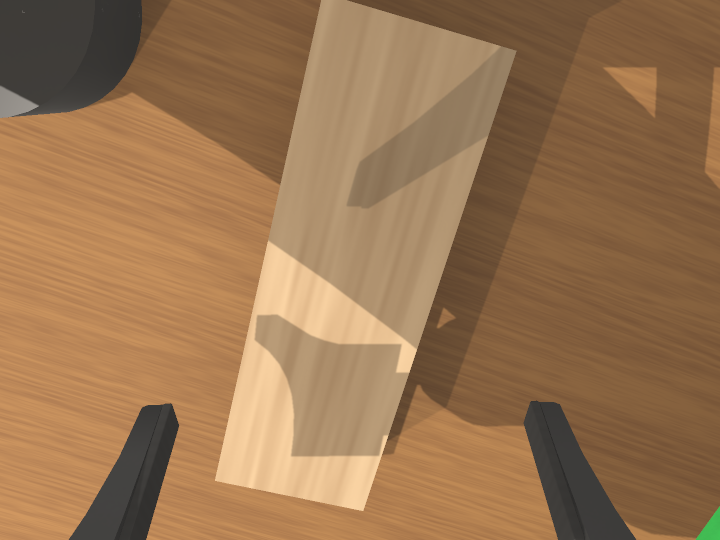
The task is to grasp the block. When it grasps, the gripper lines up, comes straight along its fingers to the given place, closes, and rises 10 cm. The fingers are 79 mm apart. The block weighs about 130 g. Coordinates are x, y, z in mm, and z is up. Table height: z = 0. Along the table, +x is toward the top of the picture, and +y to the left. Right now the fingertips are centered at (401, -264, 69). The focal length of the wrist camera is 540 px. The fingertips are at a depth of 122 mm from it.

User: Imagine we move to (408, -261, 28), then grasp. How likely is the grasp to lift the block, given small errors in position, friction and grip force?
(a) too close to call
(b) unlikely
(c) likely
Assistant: a

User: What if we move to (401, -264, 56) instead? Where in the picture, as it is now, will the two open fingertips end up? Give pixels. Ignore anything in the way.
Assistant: (193, 382) and (509, 380)

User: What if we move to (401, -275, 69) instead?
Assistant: (223, 413) and (572, 410)

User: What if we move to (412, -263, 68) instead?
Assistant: (168, 368) and (523, 365)
